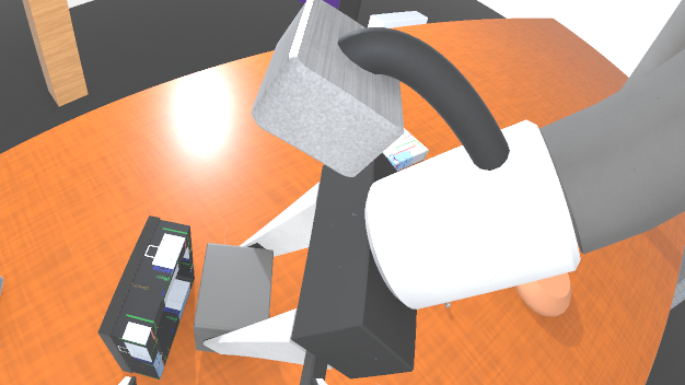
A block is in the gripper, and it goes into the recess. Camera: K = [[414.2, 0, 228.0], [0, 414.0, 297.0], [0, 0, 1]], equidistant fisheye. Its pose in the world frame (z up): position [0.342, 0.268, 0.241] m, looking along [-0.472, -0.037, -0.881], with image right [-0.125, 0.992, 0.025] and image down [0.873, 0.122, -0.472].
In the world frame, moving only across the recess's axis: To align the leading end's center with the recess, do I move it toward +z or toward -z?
+z

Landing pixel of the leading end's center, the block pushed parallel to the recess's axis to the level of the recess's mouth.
(180, 291)

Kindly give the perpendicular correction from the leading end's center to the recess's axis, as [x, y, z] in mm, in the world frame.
[8.4, -1.1, 2.1]

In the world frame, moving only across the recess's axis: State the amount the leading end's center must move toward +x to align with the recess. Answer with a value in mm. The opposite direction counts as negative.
8.4

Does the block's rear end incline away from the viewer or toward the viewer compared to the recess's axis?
away

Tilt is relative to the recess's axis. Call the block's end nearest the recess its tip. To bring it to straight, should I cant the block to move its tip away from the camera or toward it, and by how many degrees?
Tip away from the camera, 4°

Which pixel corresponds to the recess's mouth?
(175, 302)

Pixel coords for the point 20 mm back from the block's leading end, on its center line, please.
(235, 300)

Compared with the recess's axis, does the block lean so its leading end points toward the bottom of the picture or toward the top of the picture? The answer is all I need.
down

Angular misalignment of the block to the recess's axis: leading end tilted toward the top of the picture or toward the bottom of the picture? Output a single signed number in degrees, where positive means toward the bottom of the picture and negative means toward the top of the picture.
7

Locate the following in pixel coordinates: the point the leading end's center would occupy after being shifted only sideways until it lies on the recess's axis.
(197, 307)

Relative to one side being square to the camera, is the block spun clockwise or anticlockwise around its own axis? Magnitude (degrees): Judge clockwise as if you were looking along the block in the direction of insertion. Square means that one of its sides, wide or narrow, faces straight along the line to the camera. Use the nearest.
28 deg clockwise

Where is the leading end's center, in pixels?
(201, 296)

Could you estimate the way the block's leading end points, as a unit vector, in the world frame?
[0.01, -1.00, 0.01]

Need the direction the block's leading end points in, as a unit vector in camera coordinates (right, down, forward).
[-0.99, -0.11, 0.02]

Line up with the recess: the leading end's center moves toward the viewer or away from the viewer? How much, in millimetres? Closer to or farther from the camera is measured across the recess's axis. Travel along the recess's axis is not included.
Can't tell exactly from this view: probably between 13.0 mm toward and 0.0 mm. A closer look or another angle would help.
